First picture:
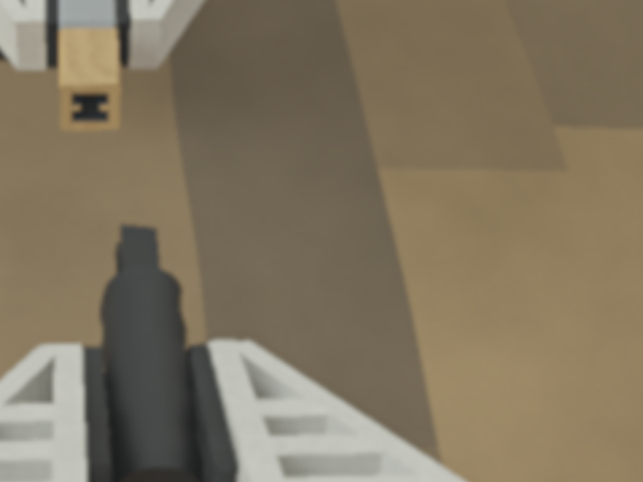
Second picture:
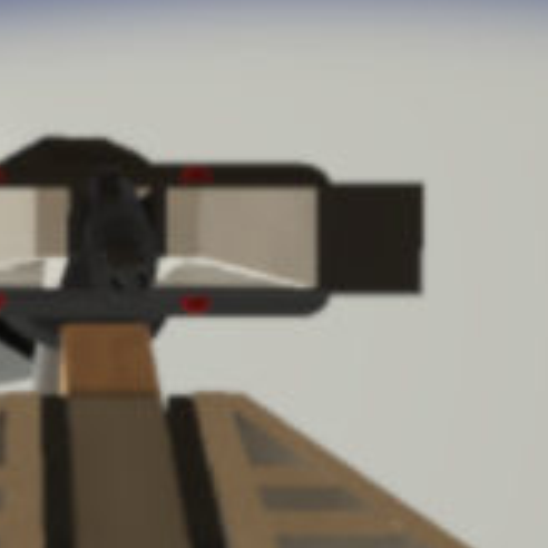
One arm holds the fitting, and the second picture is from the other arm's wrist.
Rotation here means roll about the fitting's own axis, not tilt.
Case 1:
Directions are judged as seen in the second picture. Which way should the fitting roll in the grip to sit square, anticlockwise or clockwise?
Clockwise
